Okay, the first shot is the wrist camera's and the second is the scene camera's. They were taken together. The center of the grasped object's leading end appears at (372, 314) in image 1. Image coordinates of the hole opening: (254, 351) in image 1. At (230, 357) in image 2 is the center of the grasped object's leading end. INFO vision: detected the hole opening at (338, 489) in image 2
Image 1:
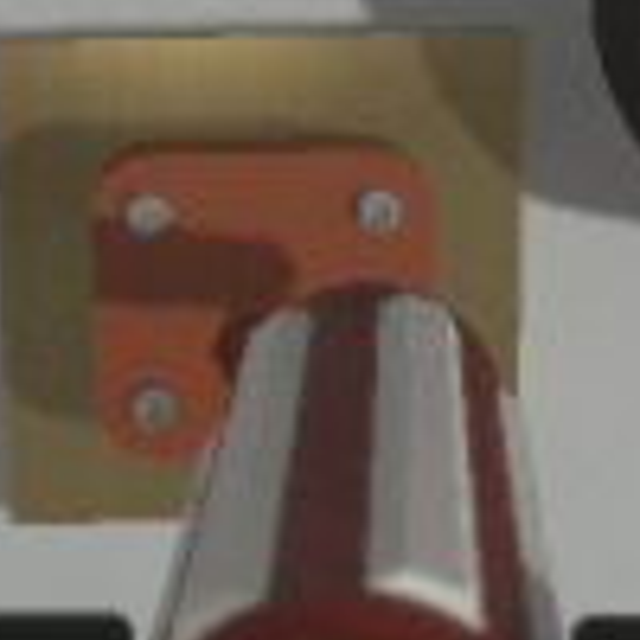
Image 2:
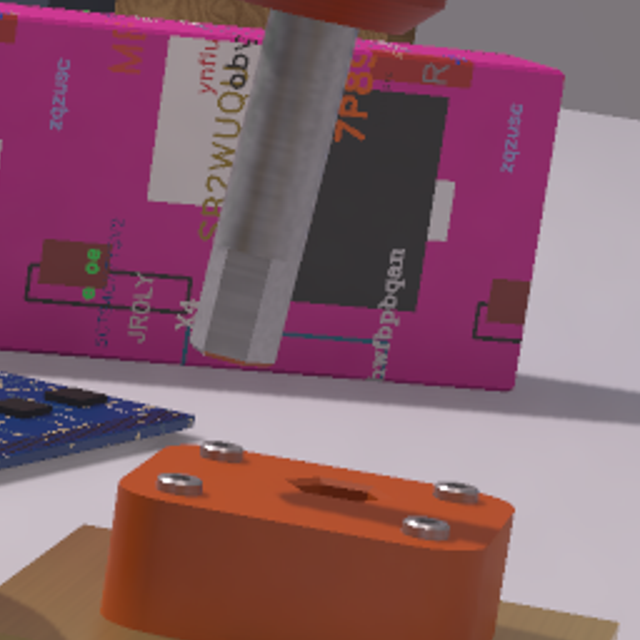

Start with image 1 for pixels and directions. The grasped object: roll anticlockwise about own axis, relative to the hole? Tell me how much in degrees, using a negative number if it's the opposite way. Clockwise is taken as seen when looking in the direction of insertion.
0

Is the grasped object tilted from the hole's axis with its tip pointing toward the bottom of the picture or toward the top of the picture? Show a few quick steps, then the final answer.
Tip at (372, 314)
50 mm back along its center line: (363, 476)
If it were straight, that would be at (427, 454)
The difference has a component of 22.6 px toward the bottom of the picture
At about 13.55 px/mm, that's 22.6 / 13.55 = 1.7 mm
Its tail end leans asin(1.7 / 50) = 2° that way, so its tip points toward the top of the picture
Answer: up

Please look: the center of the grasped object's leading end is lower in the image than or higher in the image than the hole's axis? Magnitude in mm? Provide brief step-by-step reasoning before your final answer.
Tip at (372, 314), hole at (254, 351)
Gap along the axis ≈ 11.4 mm
Pushed straight in, it lands at (363, 290)
Its miss has a component of 60.5 px toward the top of the picture
Scale that way ≈ 10.14 px/mm
Offset = 60.5 / 10.14 = 6.0 mm
Answer: 6.0 mm higher

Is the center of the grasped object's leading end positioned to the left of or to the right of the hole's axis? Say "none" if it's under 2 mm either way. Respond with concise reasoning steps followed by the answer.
Tip at (372, 314), hole at (254, 351)
Gap along the axis ≈ 11.4 mm
Pushed straight in, it lands at (363, 290)
Its miss has a component of 108.3 px to the right
Scale that way ≈ 10.34 px/mm
Offset = 108.3 / 10.34 = 10.5 mm
Answer: right
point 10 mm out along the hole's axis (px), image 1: (257, 374)
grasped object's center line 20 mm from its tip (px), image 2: (284, 142)
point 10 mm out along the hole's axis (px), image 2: (355, 382)
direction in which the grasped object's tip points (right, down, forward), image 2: [-0.21, 0.96, 0.21]
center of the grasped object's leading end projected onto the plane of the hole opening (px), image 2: (212, 479)

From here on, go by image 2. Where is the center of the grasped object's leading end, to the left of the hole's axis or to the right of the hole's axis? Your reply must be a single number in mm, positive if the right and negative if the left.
-11.4
